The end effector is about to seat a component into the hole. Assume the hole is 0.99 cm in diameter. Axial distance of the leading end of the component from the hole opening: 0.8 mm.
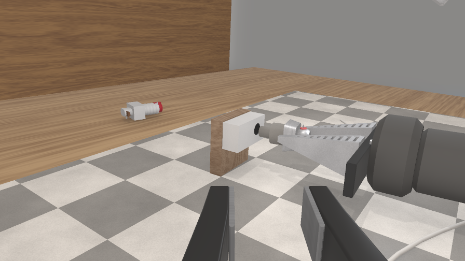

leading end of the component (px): [260, 131]
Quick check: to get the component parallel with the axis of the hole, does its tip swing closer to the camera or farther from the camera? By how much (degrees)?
farther, 8°
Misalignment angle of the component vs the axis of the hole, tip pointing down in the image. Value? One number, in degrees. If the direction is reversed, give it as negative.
4
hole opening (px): [257, 129]
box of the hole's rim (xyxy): [254, 123, 259, 134]
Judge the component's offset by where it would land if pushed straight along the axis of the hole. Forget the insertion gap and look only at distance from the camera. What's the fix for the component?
Move it toward the camera.
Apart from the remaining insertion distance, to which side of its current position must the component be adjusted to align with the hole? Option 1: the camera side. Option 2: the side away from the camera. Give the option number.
1
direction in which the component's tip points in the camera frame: [-0.91, -0.14, 0.38]
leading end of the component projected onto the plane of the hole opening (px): [259, 130]
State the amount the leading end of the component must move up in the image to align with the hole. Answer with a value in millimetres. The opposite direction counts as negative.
1.1
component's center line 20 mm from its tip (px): [282, 134]
